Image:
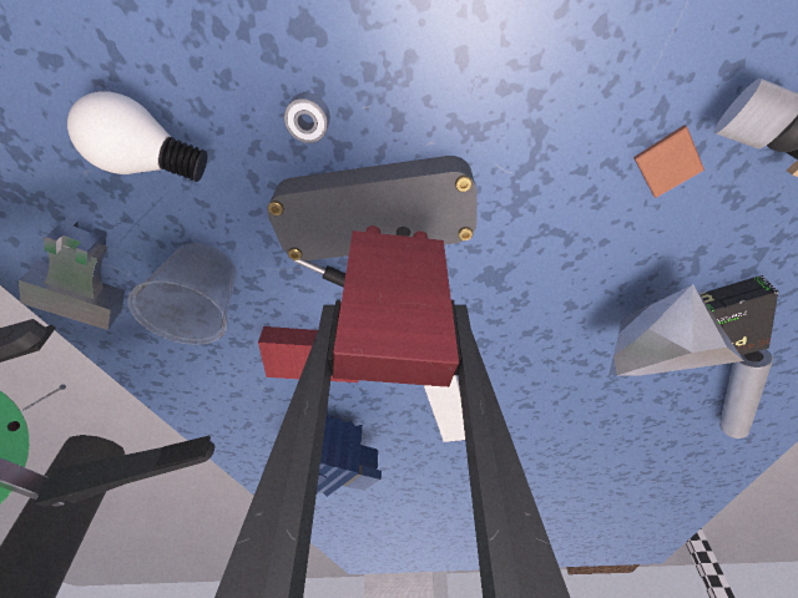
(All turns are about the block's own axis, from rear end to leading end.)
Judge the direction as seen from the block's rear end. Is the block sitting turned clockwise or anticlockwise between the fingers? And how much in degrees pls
Clockwise, 7 degrees

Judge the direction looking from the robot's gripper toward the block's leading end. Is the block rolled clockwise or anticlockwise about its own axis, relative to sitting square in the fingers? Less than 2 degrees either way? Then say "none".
Clockwise

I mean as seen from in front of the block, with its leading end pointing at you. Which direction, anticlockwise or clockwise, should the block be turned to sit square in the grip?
Clockwise

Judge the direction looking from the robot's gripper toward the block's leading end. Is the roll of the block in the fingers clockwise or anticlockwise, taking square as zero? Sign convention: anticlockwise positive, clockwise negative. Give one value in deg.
-7

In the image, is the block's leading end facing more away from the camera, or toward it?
Away
